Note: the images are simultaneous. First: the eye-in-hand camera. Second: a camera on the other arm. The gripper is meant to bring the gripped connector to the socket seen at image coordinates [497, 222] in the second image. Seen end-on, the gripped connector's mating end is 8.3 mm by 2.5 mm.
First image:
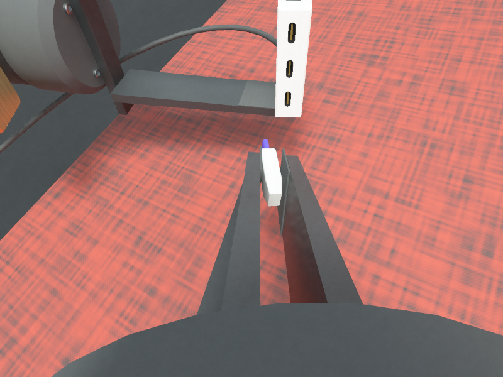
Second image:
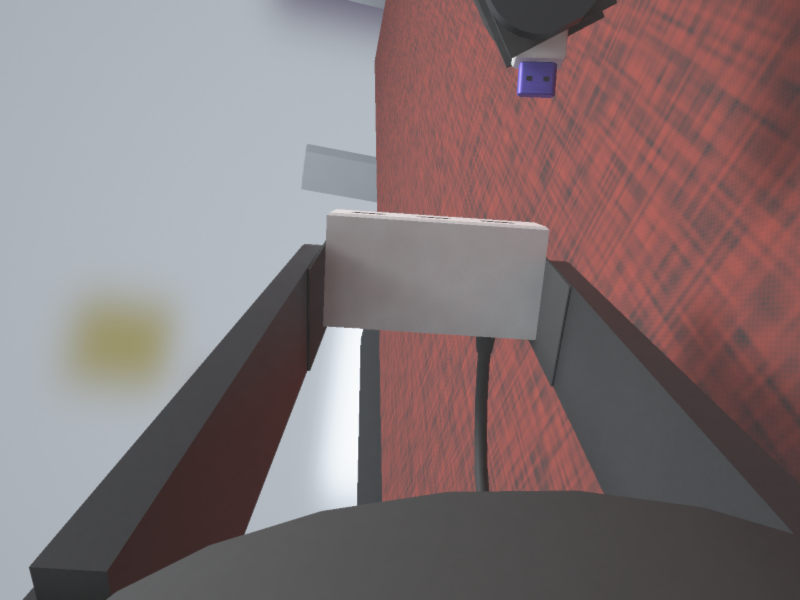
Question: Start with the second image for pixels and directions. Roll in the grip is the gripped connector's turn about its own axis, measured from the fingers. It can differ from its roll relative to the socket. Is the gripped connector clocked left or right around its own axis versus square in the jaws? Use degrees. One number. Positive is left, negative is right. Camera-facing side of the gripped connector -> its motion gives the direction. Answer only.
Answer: 0
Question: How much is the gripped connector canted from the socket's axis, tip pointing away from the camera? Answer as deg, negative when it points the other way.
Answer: -10
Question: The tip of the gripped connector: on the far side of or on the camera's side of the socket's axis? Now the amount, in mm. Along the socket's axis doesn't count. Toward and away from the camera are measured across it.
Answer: Camera's side, 9.1 mm
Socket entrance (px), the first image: (287, 99)
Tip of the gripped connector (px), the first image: (264, 145)
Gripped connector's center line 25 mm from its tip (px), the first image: (272, 190)
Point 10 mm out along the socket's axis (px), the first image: (287, 112)
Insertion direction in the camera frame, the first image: [0.06, -0.77, 0.63]
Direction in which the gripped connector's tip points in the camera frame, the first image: [-0.11, -0.76, 0.63]
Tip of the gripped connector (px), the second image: (535, 96)
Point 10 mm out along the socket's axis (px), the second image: (501, 181)
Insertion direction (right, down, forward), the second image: [-0.07, 0.97, 0.22]
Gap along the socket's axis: 28.7 mm
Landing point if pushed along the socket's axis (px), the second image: (520, 226)
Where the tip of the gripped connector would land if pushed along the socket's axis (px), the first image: (267, 105)
